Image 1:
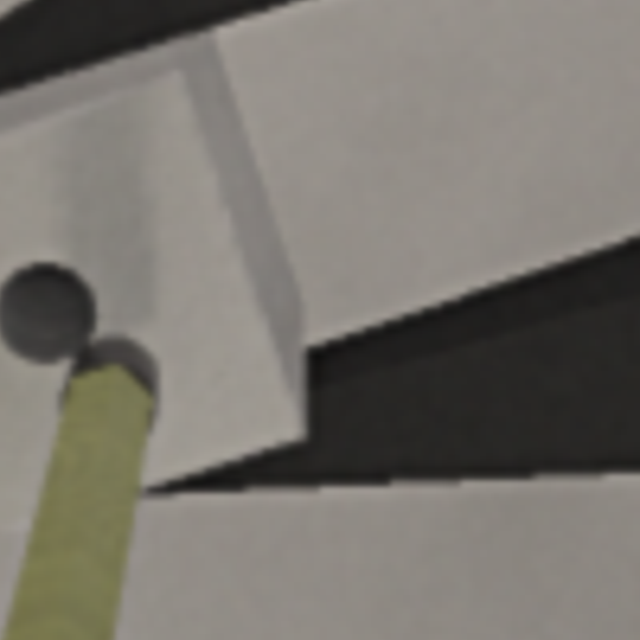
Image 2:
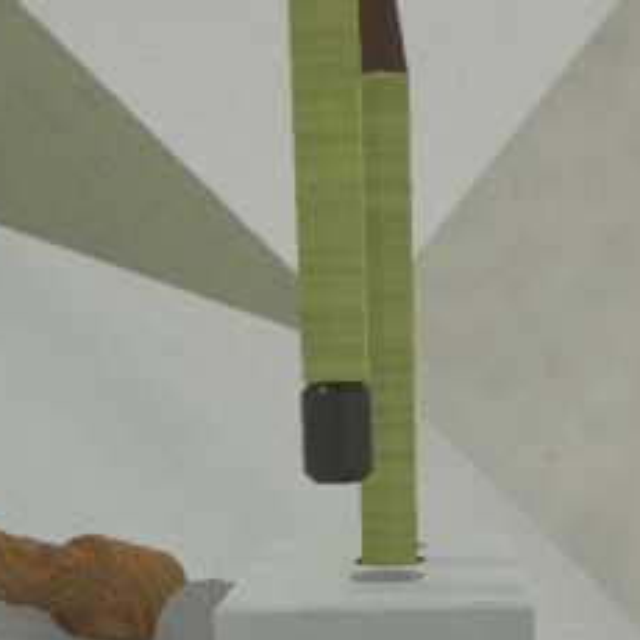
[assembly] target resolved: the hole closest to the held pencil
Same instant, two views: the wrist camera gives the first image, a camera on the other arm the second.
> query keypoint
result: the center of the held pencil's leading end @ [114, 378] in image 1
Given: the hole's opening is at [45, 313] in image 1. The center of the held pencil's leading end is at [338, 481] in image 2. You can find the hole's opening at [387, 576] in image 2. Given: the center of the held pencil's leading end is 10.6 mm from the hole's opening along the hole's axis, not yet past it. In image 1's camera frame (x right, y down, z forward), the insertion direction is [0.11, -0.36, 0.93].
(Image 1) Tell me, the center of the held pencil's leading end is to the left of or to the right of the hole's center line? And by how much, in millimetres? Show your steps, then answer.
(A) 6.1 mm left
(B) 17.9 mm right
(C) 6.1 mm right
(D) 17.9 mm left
Leading end at [114, 378], hole at [45, 313]
Gap along the axis ≈ 10.6 mm
Pushed straight in, it lands at [121, 347]
Its miss has a component of 76.1 px to the right
Scale that way ≈ 12.5 px/mm
Offset = 76.1 / 12.5 = 6.1 mm
=> C
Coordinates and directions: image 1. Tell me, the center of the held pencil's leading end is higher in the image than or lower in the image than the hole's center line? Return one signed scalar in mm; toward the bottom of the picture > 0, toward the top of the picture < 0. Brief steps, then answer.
Leading end at [114, 378], hole at [45, 313]
Gap along the axis ≈ 10.6 mm
Pushed straight in, it lands at [121, 347]
Its miss has a component of 31.5 px toward the bottom of the picture
Scale that way ≈ 12.31 px/mm
Offset = 31.5 / 12.31 = 2.6 mm
=> 2.6
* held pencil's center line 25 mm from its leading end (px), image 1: [95, 465]
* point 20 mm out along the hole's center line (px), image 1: [26, 373]
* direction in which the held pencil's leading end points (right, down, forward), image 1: [0.11, -0.36, 0.93]
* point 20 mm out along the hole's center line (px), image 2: [382, 384]
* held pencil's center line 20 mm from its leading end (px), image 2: [332, 275]
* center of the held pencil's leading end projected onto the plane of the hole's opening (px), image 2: [342, 584]
